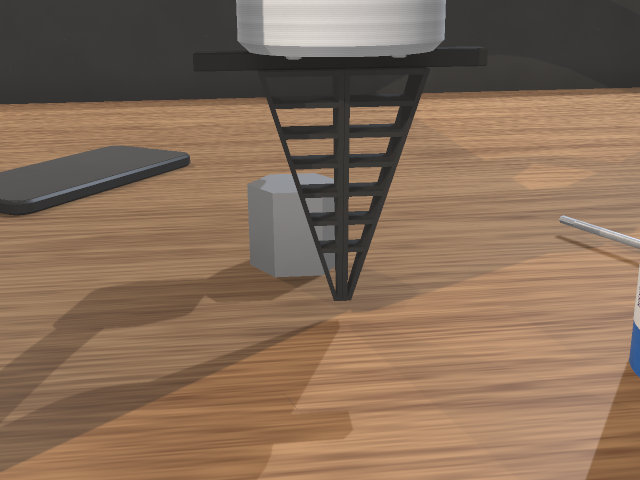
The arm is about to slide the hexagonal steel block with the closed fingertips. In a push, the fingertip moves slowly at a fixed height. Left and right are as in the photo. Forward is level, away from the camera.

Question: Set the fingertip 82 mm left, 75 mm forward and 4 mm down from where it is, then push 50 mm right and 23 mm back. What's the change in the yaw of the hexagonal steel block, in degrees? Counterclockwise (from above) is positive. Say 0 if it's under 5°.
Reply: 35
